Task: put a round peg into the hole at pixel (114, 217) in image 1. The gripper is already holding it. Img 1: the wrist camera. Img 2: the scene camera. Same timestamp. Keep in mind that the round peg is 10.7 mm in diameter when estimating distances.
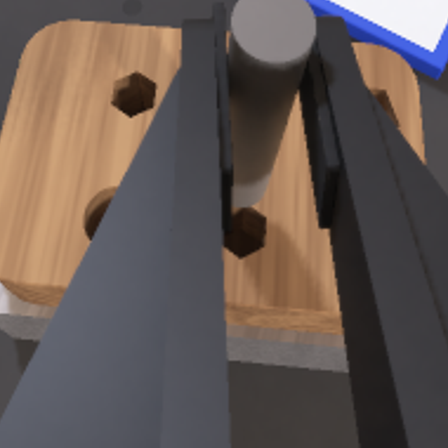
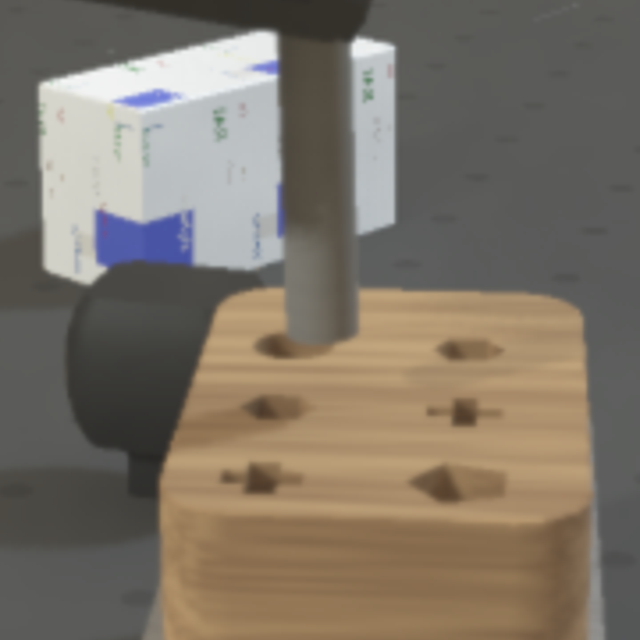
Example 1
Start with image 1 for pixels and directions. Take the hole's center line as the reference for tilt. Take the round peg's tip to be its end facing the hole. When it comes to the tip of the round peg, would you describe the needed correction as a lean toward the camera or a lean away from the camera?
Toward

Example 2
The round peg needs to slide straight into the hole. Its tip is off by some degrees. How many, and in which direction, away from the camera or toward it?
2 degrees, away from the camera.

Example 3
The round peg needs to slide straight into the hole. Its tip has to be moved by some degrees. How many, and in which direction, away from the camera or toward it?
2 degrees, toward the camera.

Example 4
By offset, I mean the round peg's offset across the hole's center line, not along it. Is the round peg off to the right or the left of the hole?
It's off to the right.

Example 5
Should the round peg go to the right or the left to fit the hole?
It should go to the left.

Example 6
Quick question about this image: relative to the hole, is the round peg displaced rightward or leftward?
It's displaced rightward.
